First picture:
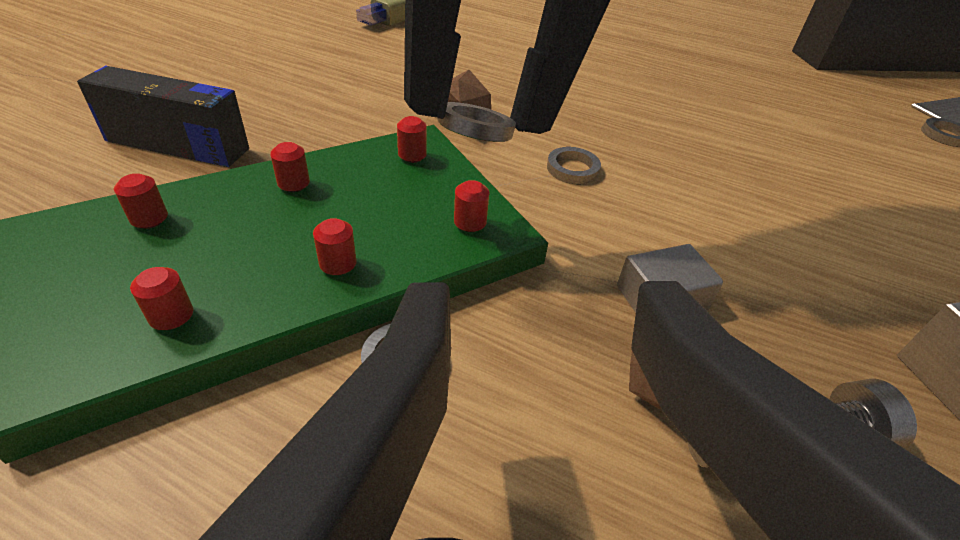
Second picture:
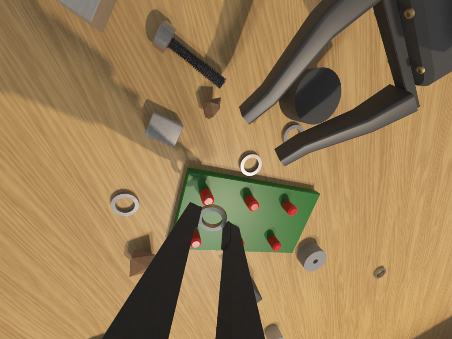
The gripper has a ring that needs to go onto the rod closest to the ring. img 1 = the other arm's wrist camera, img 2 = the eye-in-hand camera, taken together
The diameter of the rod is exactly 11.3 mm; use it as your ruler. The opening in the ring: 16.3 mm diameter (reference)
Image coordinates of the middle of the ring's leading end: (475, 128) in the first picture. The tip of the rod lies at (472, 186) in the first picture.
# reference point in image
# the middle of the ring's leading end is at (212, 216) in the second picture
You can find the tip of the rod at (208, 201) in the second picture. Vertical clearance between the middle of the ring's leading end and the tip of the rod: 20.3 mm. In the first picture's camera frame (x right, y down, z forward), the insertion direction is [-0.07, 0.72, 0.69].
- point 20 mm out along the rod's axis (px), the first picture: (476, 132)
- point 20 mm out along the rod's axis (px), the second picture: (213, 214)
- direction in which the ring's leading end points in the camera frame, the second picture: [0.03, -0.43, 0.90]
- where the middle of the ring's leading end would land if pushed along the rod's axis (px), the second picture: (207, 203)
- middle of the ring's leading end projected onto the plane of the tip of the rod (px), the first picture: (471, 184)

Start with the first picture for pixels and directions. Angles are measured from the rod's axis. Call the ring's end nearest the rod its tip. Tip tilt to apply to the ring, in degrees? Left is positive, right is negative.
-9.1°

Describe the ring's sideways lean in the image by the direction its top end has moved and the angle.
Right, 9.1°

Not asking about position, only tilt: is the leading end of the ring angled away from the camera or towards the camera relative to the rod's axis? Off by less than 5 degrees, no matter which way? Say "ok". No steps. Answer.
towards

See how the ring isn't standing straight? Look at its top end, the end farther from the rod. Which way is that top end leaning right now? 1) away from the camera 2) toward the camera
1
